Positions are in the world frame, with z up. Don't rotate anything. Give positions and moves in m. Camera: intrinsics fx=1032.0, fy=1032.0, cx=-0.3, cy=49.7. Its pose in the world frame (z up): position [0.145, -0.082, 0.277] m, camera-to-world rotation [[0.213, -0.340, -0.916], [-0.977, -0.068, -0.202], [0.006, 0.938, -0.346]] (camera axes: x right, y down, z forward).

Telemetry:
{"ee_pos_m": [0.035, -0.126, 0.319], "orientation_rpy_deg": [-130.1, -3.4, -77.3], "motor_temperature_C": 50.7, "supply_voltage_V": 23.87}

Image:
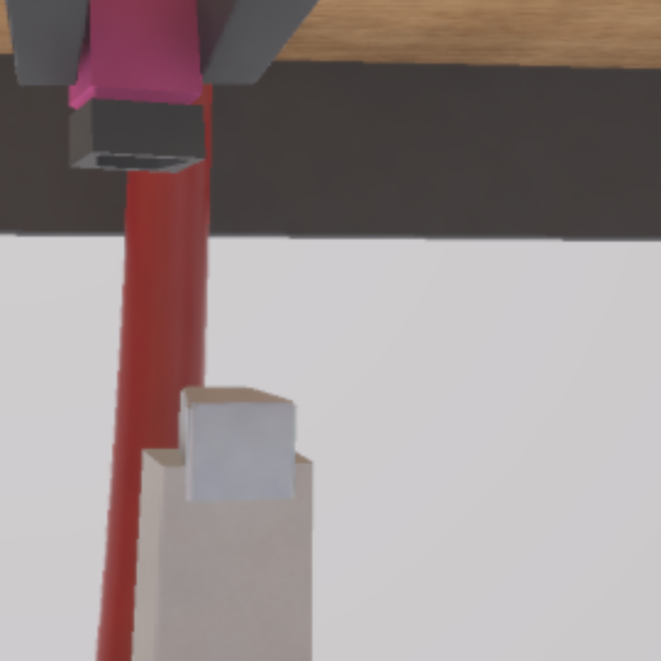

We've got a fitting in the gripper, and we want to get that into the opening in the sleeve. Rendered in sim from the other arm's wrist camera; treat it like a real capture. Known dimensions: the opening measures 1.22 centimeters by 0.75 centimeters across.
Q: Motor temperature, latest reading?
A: 50.7 C
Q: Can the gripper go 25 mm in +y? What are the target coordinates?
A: [0.035, -0.101, 0.319]
